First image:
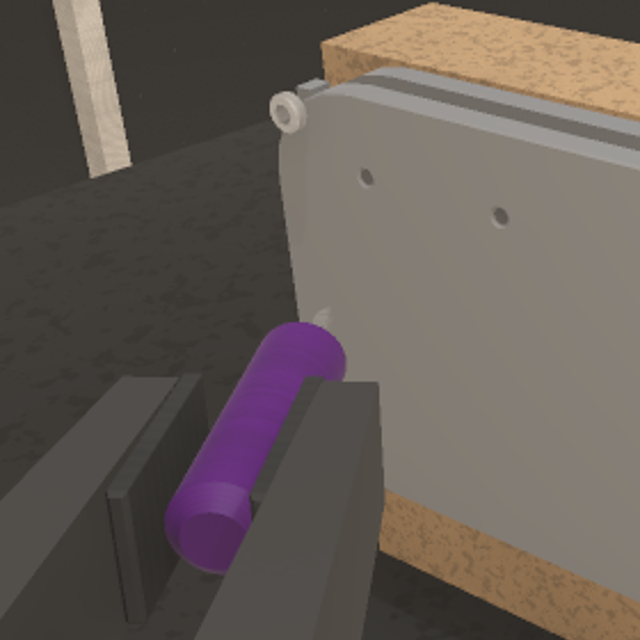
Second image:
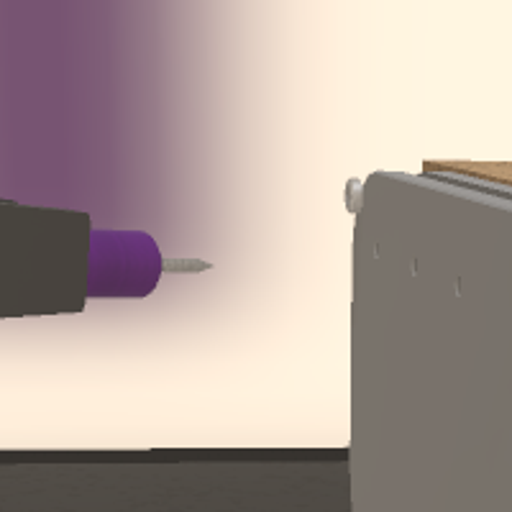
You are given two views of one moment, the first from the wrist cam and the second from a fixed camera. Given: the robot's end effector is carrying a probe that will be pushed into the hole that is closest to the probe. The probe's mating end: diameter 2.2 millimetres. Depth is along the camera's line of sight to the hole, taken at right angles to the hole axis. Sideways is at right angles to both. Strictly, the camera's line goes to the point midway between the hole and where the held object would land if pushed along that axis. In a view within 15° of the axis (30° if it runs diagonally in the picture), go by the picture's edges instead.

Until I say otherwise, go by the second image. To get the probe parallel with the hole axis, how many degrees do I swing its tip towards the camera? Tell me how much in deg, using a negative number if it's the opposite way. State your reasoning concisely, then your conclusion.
If it were straight, the probe would be seen about 82° from end-on
It's seen about 48° from end-on
Its rear end leans 82 - 48 = 34° towards the camera, so its tip points away from the camera
Answer: 34
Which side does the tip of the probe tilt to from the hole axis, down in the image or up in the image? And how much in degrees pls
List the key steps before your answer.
Tip at (212, 266)
20 mm back along its center line: (114, 263)
If it were straight, that would be at (86, 266)
The difference has a component of 2.6 px up in the image
At about 6.48 px/mm, that's 2.6 / 6.48 = 0.4 mm
Its rear end leans asin(0.4 / 20) = 1° that way, so its tip points down in the image
Answer: 1° down
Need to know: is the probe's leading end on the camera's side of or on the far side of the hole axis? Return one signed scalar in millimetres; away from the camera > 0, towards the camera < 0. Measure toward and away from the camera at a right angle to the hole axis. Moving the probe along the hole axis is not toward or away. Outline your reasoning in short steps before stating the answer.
The second image: tip at (212, 266), hole at (413, 265)
The first image: tip at (329, 307), hole at (499, 217)
Let g be the gap along the axis, d the offset away from the second image's camera, and s the offset downward in the second image
s ≈ -0.1 mm
In the second image it looks 32.4 mm out along the axis: 0.97 g + 0.25 d = 32.4
In the first image it looks -1.1 mm across the axis (down is positive): -0.51 d + 0.86 s = -1.1
Solving: g = 32.9 mm, d = 2.0 mm
Answer: 2.0
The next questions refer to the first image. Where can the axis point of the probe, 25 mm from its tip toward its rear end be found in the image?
(282, 401)
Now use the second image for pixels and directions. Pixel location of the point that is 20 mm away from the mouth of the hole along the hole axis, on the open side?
(294, 266)
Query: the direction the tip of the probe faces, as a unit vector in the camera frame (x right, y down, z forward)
[0.63, -0.08, 0.77]
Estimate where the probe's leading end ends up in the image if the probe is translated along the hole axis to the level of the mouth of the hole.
(410, 264)
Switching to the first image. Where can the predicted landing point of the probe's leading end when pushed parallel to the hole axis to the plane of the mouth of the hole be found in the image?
(488, 215)
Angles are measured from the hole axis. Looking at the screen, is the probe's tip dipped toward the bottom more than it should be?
No
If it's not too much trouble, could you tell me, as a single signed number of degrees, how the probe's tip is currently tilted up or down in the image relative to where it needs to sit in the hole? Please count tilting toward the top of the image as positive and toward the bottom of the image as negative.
+15°
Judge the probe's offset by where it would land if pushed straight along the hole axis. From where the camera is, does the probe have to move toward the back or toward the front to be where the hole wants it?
front
